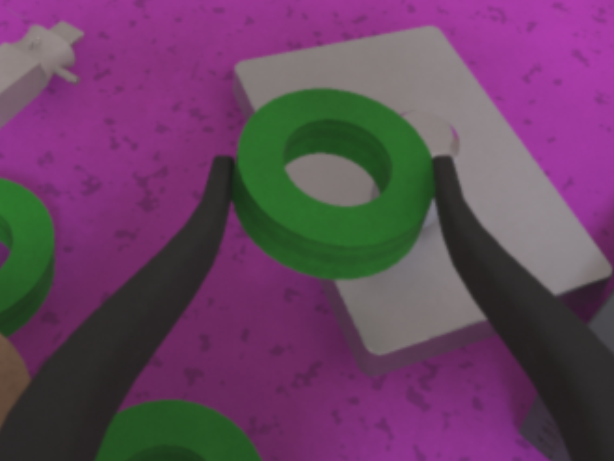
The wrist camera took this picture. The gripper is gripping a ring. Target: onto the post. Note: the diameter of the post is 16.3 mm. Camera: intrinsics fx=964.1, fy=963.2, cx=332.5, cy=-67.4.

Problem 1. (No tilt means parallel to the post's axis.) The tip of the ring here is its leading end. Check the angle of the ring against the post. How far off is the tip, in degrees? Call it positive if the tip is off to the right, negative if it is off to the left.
-2°
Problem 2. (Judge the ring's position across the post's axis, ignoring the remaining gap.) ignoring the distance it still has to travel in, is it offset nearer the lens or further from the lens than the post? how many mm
nearer the lens, 30 mm
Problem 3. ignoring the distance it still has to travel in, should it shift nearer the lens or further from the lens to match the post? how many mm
further from the lens, 30 mm
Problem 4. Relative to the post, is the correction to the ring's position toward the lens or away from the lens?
Away from the lens
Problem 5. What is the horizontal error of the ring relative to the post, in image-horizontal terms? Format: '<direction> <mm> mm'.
left 16 mm
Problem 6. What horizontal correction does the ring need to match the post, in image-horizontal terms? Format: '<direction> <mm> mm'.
right 16 mm
